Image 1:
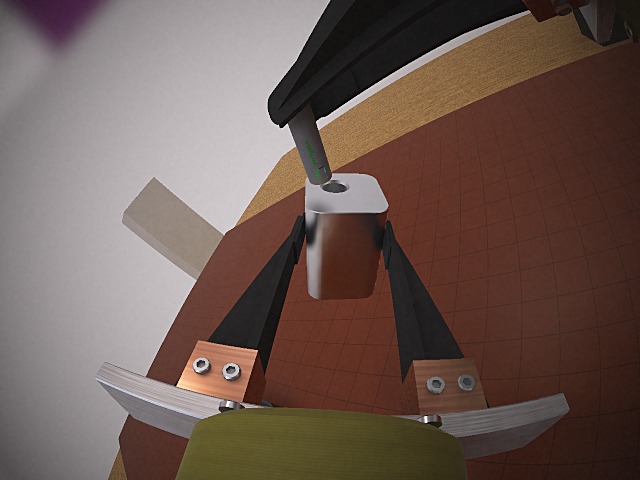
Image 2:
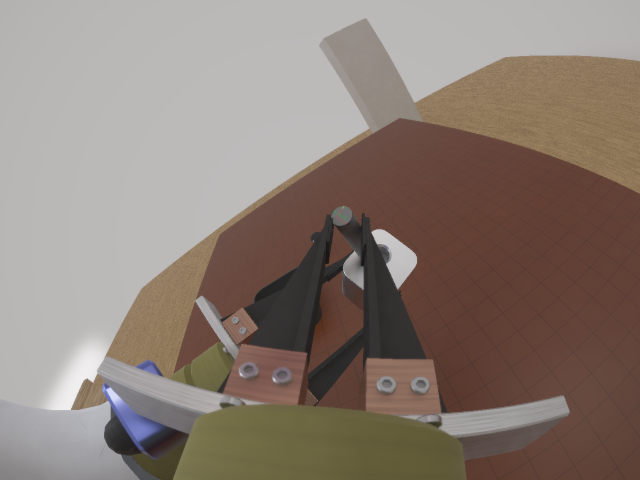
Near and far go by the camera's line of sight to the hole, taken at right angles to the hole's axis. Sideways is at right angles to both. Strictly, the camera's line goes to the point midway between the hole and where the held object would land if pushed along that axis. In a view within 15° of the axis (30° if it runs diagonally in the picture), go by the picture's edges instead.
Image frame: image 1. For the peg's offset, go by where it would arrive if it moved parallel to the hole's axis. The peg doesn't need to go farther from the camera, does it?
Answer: Yes, it does.

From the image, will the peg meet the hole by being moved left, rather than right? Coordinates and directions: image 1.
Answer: No

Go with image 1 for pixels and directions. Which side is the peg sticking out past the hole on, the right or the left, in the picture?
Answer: left

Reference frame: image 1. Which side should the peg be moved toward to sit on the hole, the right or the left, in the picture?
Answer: right

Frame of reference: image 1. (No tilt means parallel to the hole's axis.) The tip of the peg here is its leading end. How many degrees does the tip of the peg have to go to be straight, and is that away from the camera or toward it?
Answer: 13.4°, toward the camera

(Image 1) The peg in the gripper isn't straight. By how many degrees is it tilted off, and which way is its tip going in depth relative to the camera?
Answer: 13.4°, tip away from the camera

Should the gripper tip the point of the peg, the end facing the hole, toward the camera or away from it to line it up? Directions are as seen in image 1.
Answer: Toward the camera

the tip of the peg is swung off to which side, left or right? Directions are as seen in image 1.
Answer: right

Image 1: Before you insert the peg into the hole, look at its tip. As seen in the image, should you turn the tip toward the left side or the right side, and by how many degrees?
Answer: The left side, 15.0 degrees
